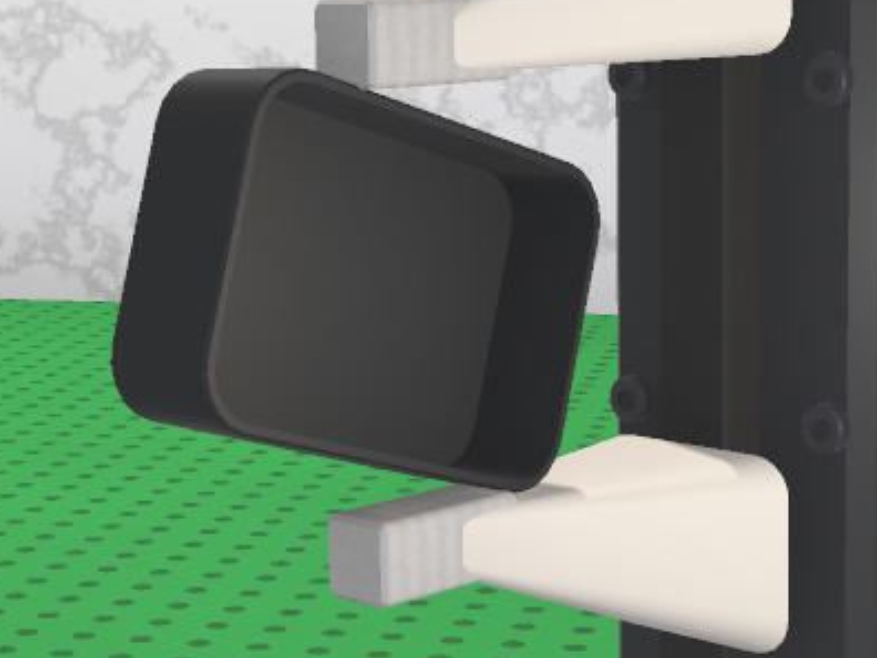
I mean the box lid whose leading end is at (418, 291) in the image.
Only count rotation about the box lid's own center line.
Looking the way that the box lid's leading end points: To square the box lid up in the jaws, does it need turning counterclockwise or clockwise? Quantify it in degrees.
Clockwise, 18°
